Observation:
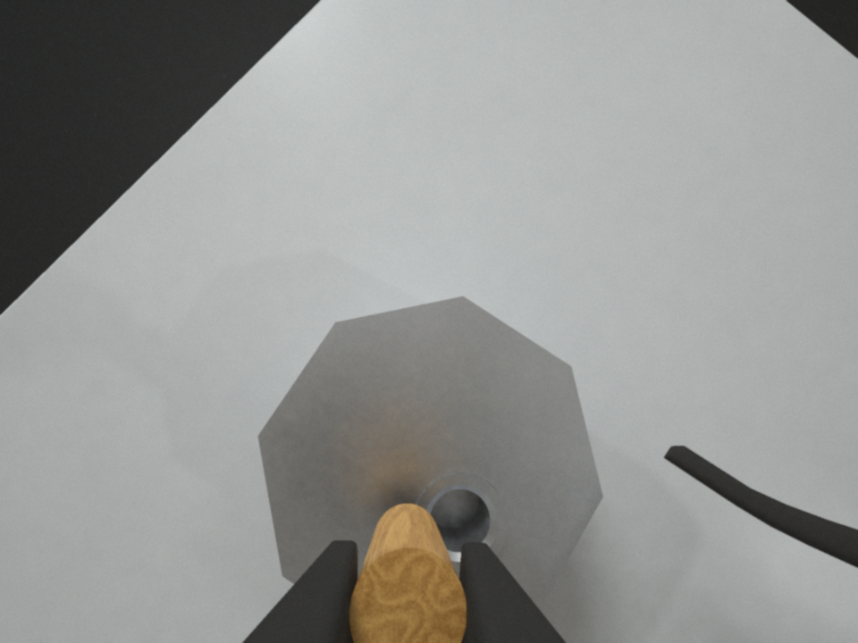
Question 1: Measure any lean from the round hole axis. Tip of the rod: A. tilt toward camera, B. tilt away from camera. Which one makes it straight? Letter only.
A
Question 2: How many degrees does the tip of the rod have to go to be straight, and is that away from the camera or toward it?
10°, toward the camera
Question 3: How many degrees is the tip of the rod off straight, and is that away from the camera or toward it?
10°, away from the camera
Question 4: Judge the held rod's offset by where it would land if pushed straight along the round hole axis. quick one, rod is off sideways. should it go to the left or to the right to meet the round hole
to the right
